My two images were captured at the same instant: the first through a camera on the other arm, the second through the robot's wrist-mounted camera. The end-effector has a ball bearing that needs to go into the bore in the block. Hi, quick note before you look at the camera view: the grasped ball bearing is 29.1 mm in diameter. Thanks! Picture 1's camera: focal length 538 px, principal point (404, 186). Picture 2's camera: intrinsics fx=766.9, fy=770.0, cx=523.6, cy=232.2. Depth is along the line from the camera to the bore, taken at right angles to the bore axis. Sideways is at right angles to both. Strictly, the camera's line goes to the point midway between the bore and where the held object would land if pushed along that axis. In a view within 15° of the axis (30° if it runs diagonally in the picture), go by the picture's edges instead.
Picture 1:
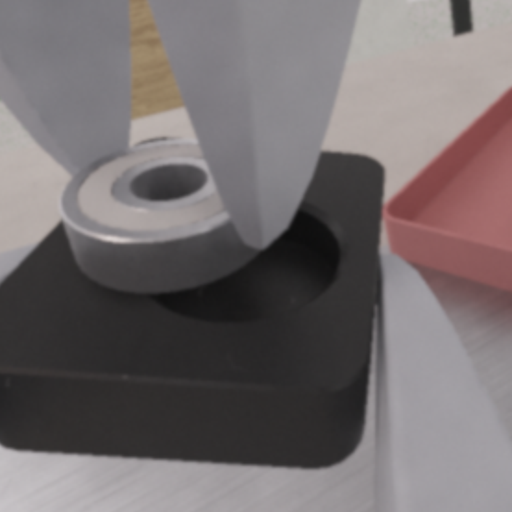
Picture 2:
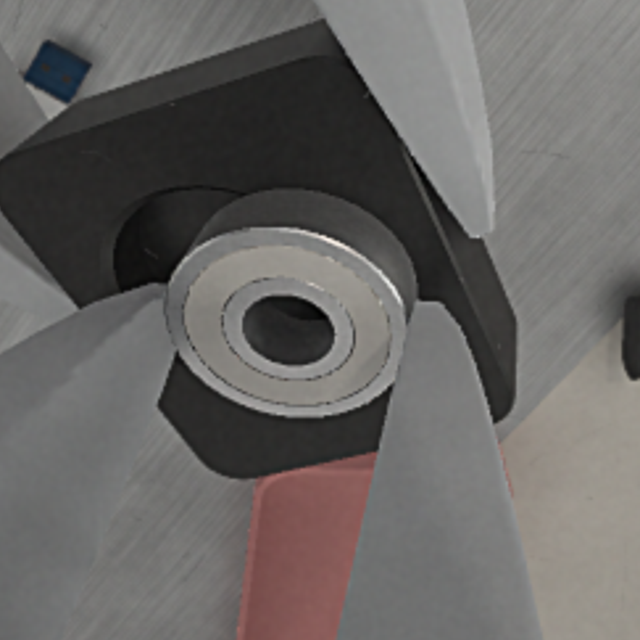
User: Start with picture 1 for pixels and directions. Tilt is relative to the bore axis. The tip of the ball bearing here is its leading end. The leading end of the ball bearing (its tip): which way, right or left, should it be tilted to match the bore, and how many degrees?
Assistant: Left, 2°

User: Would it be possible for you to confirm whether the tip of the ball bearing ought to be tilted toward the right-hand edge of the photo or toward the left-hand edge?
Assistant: It ought to be tilted toward the left-hand edge.

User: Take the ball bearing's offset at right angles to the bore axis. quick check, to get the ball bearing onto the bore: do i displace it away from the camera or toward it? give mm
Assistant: toward the camera, 6.0 mm

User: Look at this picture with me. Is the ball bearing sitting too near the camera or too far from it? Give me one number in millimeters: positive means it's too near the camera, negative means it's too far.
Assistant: -6.0 mm

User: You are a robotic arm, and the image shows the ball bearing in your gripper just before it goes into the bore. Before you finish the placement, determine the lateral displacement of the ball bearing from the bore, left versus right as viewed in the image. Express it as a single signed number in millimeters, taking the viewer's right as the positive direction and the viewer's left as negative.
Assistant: -9.7 mm

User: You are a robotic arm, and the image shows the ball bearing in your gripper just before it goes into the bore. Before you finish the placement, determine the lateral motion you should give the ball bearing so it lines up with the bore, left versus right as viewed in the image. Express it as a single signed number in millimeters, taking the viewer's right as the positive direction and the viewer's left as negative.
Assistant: +9.7 mm
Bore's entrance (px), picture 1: (247, 248)
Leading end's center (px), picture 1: (179, 229)
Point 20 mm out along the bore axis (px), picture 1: (238, 134)
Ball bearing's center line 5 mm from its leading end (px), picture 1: (174, 203)
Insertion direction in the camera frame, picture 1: [-0.09, 0.85, 0.52]
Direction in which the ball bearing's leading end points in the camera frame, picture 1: [-0.06, 0.85, 0.53]
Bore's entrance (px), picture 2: (223, 291)
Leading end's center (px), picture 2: (305, 287)
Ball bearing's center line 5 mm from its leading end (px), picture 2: (296, 310)
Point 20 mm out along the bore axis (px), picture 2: (161, 400)
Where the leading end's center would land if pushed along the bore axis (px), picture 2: (307, 282)
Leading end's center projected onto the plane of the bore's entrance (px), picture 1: (179, 234)
